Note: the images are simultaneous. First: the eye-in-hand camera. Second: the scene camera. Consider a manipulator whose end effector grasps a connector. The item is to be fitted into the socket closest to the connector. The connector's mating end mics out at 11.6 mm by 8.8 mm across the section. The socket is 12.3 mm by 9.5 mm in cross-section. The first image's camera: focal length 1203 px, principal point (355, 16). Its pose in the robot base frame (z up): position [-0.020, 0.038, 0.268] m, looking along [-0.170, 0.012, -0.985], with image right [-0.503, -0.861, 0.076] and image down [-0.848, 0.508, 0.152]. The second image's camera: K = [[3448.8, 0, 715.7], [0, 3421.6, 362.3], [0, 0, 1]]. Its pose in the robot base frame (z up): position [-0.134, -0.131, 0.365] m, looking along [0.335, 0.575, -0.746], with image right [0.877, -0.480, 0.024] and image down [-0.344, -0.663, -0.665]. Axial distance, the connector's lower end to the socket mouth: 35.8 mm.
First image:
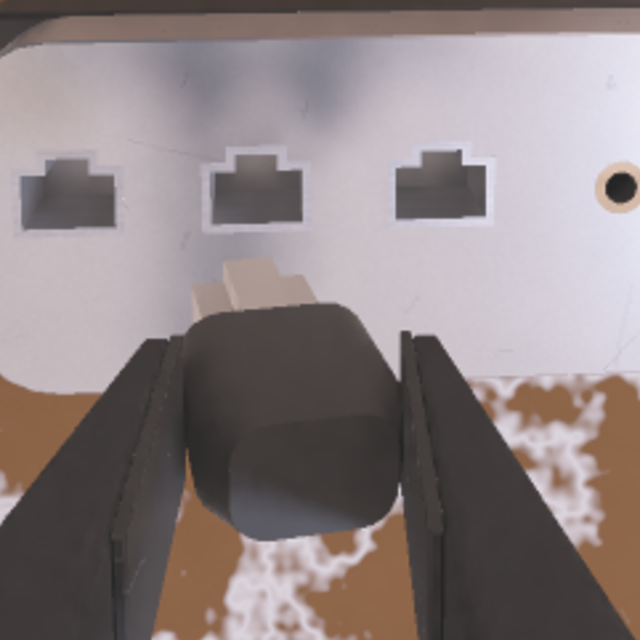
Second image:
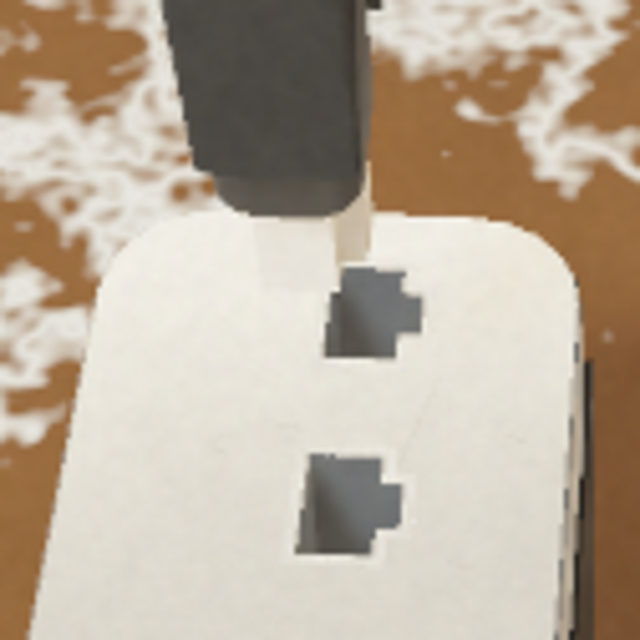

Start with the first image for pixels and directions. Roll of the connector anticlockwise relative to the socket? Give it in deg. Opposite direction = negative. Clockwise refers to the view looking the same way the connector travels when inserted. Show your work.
Across its tip, its midline runs from (191, 314) to (302, 303)
Matched to the socket, that would run from (191, 314) to (302, 303)
So it's rolled about 0°
=> 0
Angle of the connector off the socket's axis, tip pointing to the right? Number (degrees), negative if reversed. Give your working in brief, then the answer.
Tip at (247, 309)
30 mm back along its center line: (304, 449)
If it were straight, that would be at (243, 457)
The difference has a component of 60.8 px to the right
At about 12.6 px/mm, that's 60.8 / 12.6 = 4.8 mm
Its tail end leans asin(4.8 / 30) = 9° that way, so its tip points to the left
=> -9
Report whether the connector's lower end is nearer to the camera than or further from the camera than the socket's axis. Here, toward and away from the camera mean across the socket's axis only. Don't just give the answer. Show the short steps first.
The first image: tip at (247, 309), socket at (256, 197)
The second image: tip at (307, 237), socket at (340, 504)
Let g be the gap along the axis, d the offset away from the first image's camera, and s the offset to the right in the first image
s ≈ -0.7 mm
In the first image it looks 11.4 mm out along the axis: 0.3 g + 0.95 d + 0.01 s = 11.4
In the second image it looks 23.5 mm out along the axis: 0.64 g + 0.16 d - 0.76 s = 23.5
Solving: g = 35.7 mm, d = 0.7 mm
=> Further
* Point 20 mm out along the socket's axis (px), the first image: (255, 248)
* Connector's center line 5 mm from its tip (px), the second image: (303, 204)
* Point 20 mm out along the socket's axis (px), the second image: (327, 364)
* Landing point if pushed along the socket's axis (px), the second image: (331, 498)
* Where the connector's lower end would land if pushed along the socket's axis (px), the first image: (251, 203)
